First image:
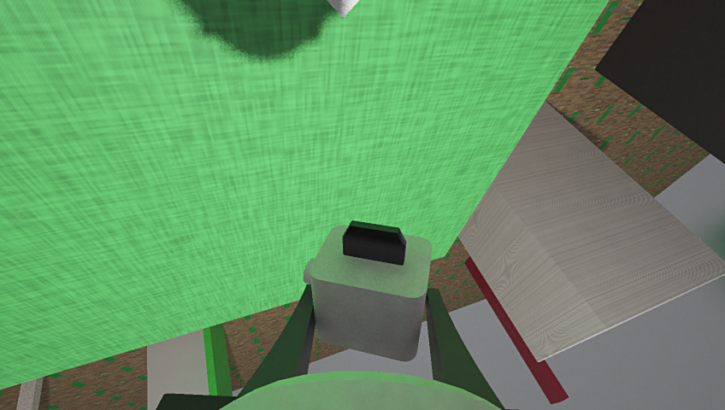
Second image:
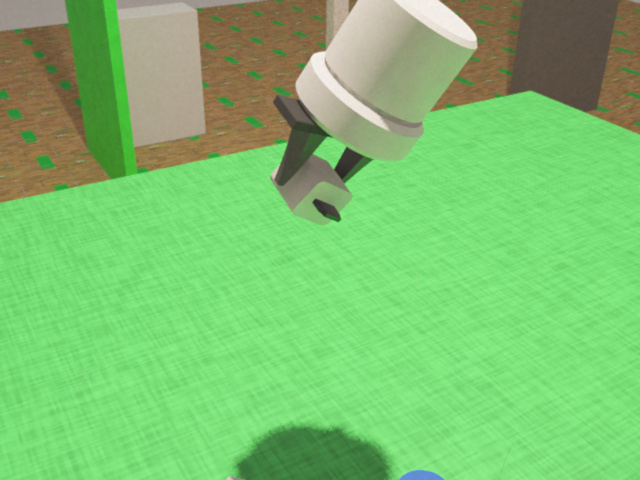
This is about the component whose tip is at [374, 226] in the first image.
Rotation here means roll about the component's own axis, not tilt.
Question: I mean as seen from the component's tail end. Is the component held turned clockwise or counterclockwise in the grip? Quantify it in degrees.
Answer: 12.2° counterclockwise

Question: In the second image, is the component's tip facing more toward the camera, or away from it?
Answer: toward

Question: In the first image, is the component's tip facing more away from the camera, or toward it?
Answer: toward

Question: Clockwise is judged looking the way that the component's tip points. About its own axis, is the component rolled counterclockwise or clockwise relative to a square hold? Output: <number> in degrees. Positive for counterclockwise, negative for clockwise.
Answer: 12.2

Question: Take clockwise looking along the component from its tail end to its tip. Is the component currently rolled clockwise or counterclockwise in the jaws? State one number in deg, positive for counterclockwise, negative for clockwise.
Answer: 12.2
